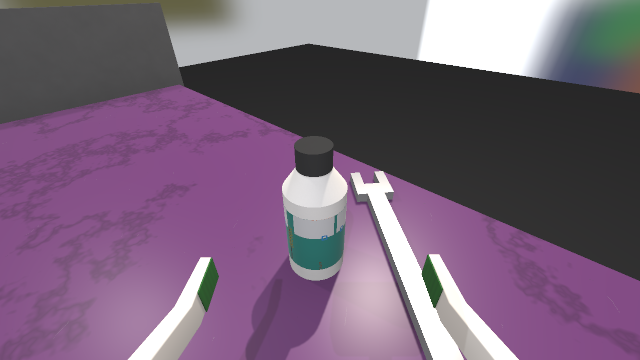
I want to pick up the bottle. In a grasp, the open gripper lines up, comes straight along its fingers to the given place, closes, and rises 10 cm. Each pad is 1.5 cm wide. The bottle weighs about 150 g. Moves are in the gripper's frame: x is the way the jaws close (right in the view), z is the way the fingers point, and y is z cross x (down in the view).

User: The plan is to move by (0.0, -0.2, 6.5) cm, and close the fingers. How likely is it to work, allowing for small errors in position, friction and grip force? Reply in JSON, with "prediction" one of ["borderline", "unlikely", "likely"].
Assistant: {"prediction": "unlikely"}

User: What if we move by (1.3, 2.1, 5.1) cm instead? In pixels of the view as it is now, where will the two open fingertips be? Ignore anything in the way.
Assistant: (265, 223) and (412, 221)

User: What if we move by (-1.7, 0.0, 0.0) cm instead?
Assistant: (180, 267) and (388, 264)

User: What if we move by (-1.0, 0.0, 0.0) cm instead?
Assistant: (194, 267) and (403, 264)

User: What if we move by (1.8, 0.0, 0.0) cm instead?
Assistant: (253, 266) and (461, 263)

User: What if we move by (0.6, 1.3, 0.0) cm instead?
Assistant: (232, 283) and (429, 281)

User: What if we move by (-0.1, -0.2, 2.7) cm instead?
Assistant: (228, 223) and (407, 221)

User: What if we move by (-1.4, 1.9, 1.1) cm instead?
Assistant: (204, 273) and (385, 270)

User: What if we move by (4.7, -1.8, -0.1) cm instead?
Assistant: (313, 241) and (539, 238)
